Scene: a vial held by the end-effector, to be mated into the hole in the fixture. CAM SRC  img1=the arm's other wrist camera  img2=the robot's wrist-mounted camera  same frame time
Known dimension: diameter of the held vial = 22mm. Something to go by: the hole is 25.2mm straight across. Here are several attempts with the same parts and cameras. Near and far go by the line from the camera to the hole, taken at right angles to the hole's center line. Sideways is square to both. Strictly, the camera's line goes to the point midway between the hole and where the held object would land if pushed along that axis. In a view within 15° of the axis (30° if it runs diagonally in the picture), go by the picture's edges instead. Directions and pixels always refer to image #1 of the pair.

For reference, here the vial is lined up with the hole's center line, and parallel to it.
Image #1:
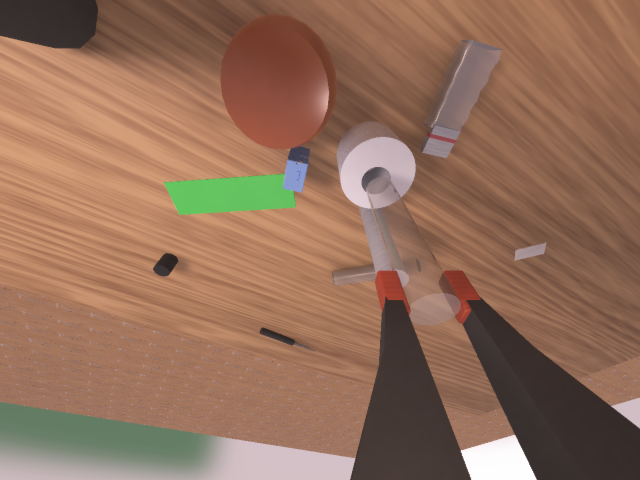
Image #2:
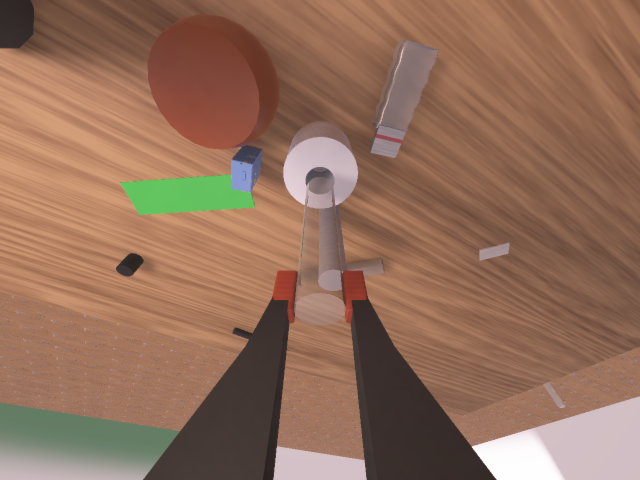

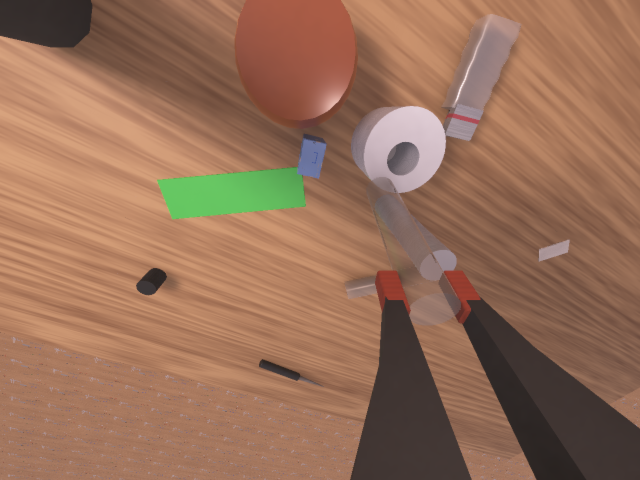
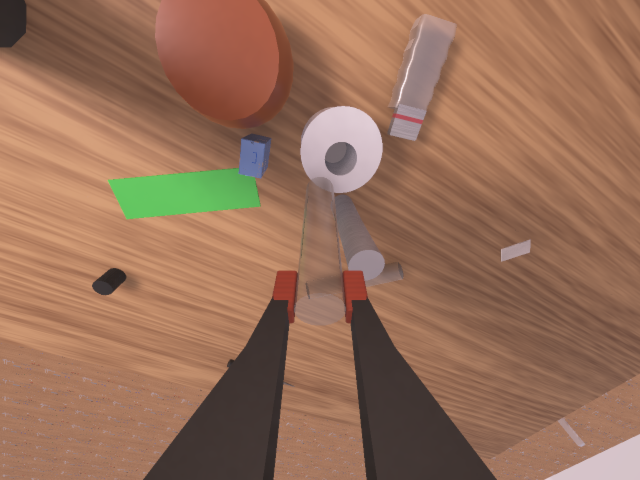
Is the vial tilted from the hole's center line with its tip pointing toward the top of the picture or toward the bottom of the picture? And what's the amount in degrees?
Up, 9°
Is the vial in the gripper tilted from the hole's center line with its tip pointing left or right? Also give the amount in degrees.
Right, 4°
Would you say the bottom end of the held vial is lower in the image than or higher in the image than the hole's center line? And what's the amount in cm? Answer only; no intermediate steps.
Lower, 2.28 cm
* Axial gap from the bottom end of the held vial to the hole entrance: 0.22 cm

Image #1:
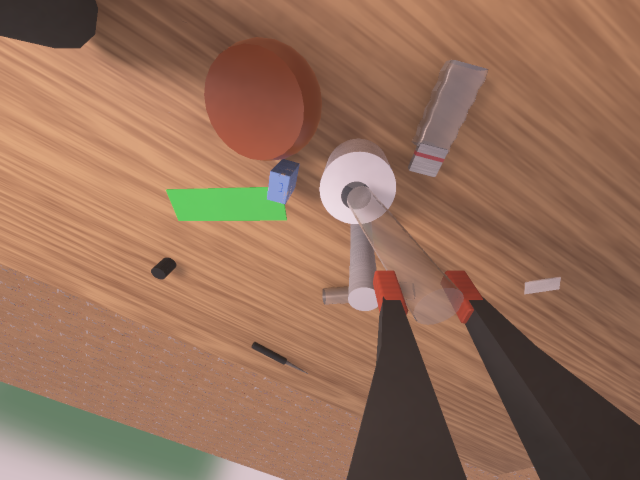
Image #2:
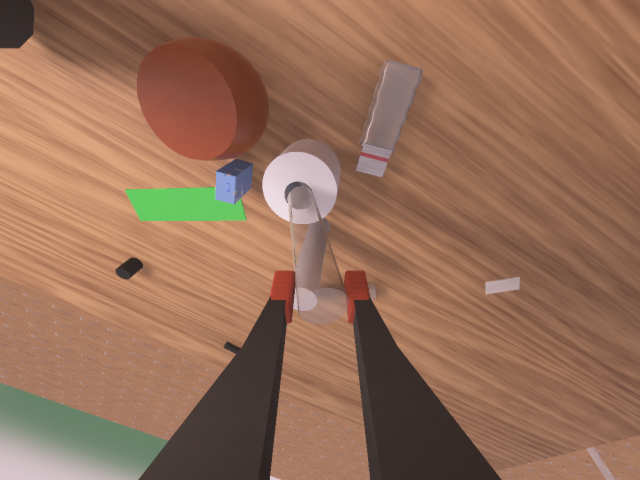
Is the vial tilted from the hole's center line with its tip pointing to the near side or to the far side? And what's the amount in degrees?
Near side, 2°
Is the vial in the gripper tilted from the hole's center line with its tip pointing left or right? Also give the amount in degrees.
Left, 15°
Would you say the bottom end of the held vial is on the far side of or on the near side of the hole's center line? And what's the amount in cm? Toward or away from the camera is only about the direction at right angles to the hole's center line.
Near side, 0.01 cm
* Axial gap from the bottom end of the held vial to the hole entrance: 0.61 cm

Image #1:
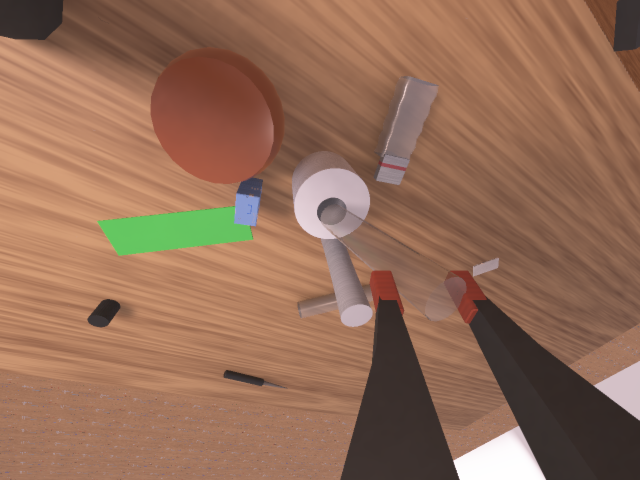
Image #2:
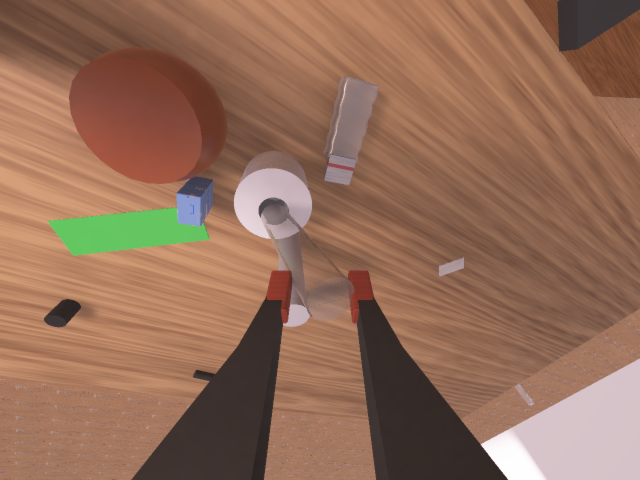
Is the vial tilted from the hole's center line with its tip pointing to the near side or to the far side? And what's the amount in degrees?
Far side, 3°
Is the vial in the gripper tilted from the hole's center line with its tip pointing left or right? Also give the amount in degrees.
Left, 16°
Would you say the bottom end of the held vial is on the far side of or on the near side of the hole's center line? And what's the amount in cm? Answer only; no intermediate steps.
Far side, 0.31 cm
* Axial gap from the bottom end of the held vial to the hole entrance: 0.29 cm

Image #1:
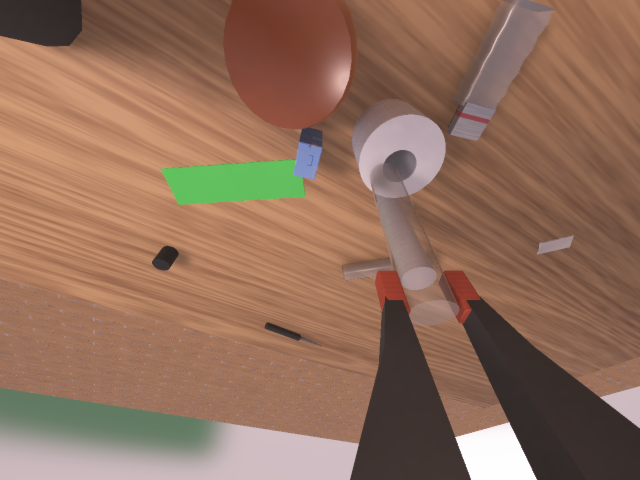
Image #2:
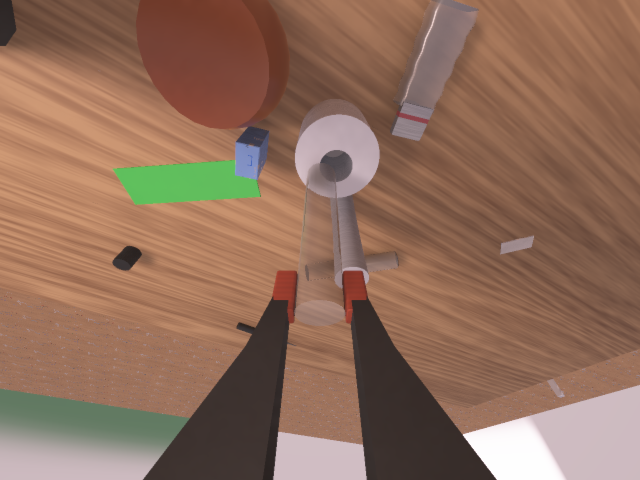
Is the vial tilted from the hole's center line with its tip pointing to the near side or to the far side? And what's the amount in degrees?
Near side, 4°
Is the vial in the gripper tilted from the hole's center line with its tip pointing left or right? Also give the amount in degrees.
Right, 3°
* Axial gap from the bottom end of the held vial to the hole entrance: 0.10 cm
